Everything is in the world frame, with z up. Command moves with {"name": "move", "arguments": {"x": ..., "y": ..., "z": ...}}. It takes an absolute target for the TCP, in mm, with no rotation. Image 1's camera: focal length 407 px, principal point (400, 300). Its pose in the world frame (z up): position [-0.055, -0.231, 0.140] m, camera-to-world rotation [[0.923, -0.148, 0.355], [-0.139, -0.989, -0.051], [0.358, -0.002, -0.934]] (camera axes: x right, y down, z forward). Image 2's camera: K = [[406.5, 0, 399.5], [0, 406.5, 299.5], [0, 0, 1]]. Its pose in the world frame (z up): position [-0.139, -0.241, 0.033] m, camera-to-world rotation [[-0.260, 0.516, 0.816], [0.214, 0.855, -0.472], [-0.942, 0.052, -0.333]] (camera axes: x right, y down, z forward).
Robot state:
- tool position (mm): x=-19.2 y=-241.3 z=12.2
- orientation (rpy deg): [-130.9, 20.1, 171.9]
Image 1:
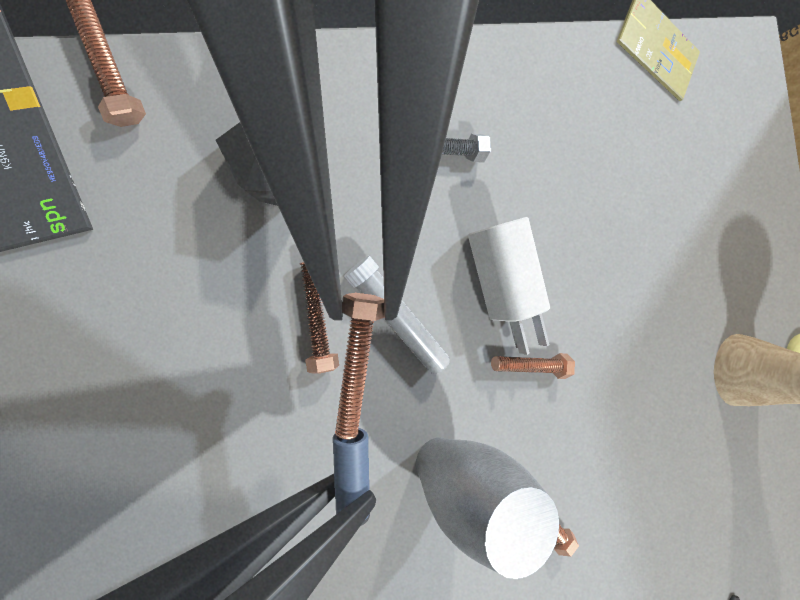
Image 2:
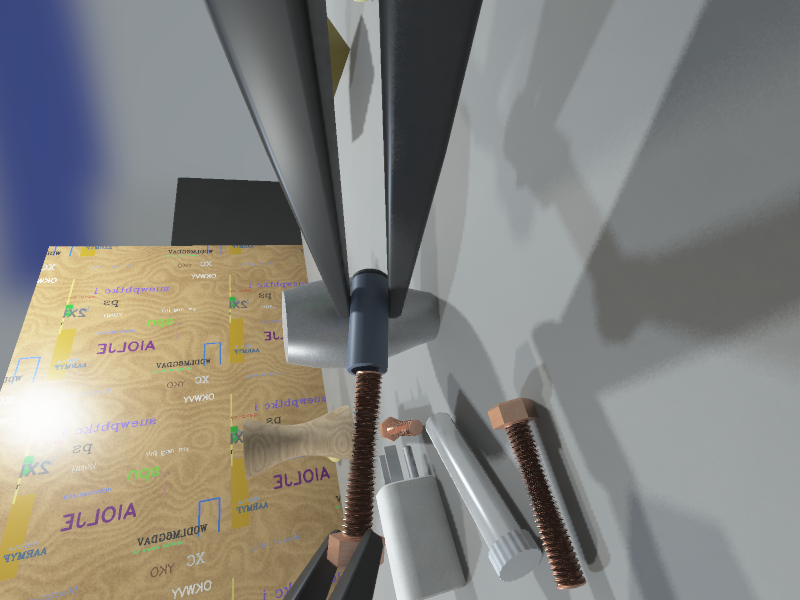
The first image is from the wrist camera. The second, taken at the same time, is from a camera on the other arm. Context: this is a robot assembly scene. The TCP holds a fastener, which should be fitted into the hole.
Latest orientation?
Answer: [-130.9, 20.1, 171.9]

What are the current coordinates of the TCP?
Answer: x=-19.2 y=-241.3 z=12.2

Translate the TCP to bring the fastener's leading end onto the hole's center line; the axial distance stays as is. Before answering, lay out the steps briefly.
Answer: Now at x=-19.2 y=-241.3 z=12.2
Move by x=1.3 y=-0.2 z=0.5
x: -19.2 + 1.3 = -17.9
y: -241.3 - 0.2 = -241.5
z: 12.2 + 0.5 = 12.7
So: {"name": "move", "arguments": {"x": -17.9, "y": -241.5, "z": 12.7}}
